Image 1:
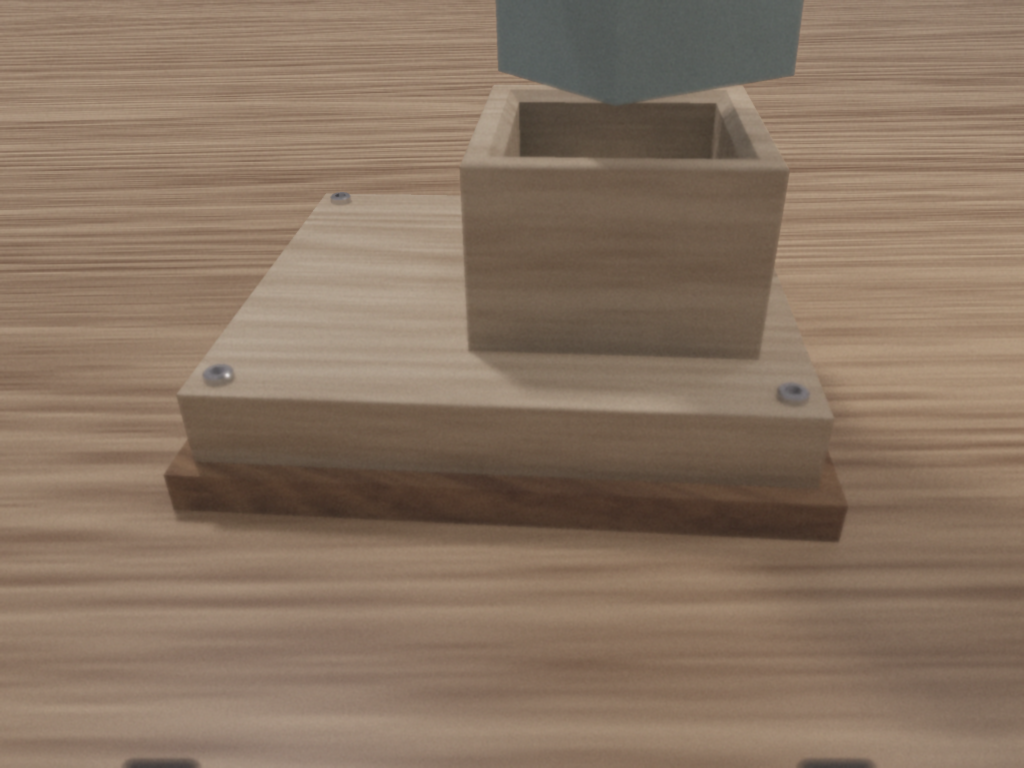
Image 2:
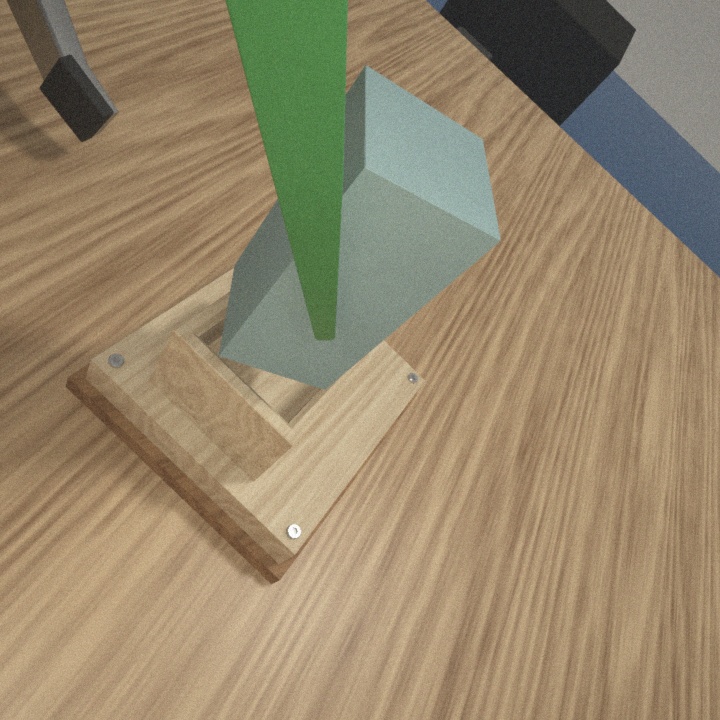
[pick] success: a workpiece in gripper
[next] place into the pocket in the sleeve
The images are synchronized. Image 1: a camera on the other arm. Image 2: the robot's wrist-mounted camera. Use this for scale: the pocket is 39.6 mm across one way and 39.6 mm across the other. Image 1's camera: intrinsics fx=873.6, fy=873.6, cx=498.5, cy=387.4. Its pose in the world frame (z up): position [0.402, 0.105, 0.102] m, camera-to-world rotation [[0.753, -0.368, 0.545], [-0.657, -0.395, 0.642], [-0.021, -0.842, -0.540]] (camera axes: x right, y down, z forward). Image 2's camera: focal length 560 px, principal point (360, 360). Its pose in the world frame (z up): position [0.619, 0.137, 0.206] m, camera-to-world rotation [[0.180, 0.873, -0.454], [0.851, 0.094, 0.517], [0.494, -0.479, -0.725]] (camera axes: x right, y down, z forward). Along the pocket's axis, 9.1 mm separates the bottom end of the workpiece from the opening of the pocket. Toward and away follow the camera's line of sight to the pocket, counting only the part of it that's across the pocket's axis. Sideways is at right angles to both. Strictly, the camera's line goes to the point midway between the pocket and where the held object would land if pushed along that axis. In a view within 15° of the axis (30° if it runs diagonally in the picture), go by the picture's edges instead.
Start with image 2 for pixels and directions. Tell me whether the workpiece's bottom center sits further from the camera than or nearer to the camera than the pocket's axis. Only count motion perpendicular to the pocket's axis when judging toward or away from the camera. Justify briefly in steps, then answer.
Image 2: bottom at (279, 327), pocket at (282, 345)
Image 1: bottom at (639, 73), pocket at (618, 120)
Let g be the gap along the axis, d the offset away from image 2's camera, and s the offset to the right in image 2
s ≈ -4.5 mm
In image 2 it looks 4.0 mm out along the axis: 0.63 g + 0.77 d + 0.01 s = 4.0
In image 1 it looks 7.7 mm out along the axis: 0.96 g - 0.05 d + 0.26 s = 7.7
Solving: g = 9.1 mm, d = -2.2 mm
Answer: nearer

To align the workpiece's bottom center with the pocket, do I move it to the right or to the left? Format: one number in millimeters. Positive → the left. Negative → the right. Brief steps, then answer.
Bottom at (279, 327), pocket at (282, 345)
Gap along the axis ≈ 9.1 mm
Pushed straight in, it lands at (268, 341)
Its miss has a component of 13.5 px to the left
Scale that way ≈ 2.98 px/mm
Offset = 13.5 / 2.98 = 4.5 mm
Answer: -4.5

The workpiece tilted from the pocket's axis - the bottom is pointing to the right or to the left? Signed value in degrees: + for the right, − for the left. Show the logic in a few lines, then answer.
Bottom at (279, 327)
50 mm back along its center line: (362, 231)
If it were straight, that would be at (354, 226)
The difference has a component of 9.5 px to the right
At about 3.87 px/mm, that's 9.5 / 3.87 = 2.5 mm
Its top leans asin(2.5 / 50) = 3° that way, so its bottom points to the left
Answer: -3

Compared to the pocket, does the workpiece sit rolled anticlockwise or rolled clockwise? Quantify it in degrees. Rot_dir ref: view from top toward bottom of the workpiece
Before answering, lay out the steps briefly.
Across its bottom, its midline runs from (226, 308) to (327, 344)
Matched to the pocket, that would run from (240, 286) to (317, 366)
So it's rolled about 34° anticlockwise
Answer: 34° anticlockwise
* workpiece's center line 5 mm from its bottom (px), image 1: (641, 42)
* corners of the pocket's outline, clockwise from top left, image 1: (518, 92), (717, 92), (745, 155), (500, 153)
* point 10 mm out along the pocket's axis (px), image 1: (621, 62)
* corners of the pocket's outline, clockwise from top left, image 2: (200, 333), (275, 279), (353, 355), (290, 420)
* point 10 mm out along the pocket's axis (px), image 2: (294, 330)
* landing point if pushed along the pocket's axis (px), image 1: (636, 126)

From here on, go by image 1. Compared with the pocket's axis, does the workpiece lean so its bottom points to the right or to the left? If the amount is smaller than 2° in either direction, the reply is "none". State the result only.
none

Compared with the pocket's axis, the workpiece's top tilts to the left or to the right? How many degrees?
1° left

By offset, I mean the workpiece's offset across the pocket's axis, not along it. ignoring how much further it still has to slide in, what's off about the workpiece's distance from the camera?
it's too close
